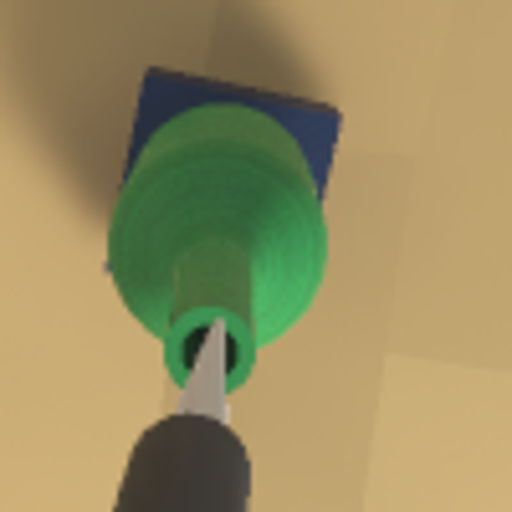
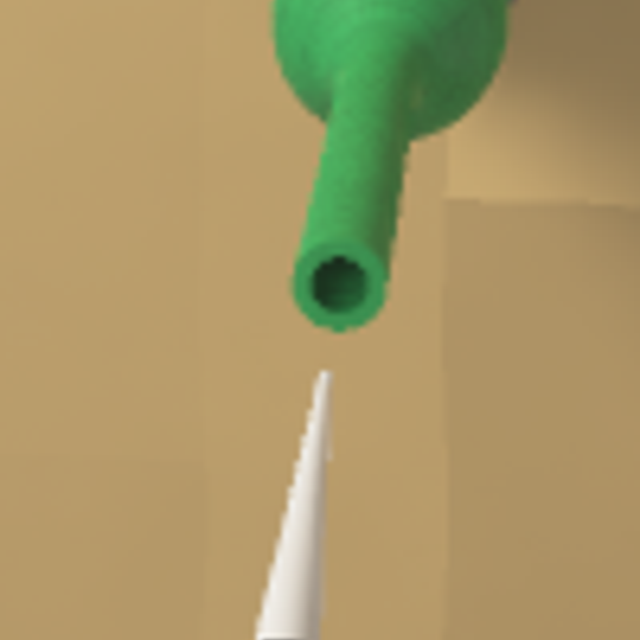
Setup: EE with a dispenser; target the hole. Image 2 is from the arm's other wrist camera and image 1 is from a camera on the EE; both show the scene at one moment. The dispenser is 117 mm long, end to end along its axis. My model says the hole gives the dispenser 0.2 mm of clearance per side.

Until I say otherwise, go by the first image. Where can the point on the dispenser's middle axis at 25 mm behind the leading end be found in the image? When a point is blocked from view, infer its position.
[207, 381]

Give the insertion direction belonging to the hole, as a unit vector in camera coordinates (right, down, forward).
[0.04, -0.28, 0.96]

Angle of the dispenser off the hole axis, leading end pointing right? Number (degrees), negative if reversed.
2

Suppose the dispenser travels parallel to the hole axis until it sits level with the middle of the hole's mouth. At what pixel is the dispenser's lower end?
[220, 307]

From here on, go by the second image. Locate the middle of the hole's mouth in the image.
[339, 285]

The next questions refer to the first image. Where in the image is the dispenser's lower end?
[219, 324]

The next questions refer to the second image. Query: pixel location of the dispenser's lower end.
[325, 376]

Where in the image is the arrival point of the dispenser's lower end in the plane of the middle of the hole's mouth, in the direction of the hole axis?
[334, 331]

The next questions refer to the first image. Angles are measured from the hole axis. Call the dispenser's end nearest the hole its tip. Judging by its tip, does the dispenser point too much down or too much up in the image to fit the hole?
up

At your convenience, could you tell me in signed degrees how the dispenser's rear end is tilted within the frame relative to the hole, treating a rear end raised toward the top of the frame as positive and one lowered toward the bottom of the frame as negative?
-2°

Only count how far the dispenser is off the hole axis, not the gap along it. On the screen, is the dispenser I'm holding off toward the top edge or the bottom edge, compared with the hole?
top

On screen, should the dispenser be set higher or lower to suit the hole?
lower

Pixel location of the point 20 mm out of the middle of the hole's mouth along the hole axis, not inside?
[206, 392]

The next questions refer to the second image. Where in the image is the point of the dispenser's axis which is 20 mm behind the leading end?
[311, 475]

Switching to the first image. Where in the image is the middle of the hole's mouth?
[209, 352]

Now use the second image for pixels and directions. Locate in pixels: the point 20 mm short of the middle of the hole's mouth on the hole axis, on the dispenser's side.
[321, 379]

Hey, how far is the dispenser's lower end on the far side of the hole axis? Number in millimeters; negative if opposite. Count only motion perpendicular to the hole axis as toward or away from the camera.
5

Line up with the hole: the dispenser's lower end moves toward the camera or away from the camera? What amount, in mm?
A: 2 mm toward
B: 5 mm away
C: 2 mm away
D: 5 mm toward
D
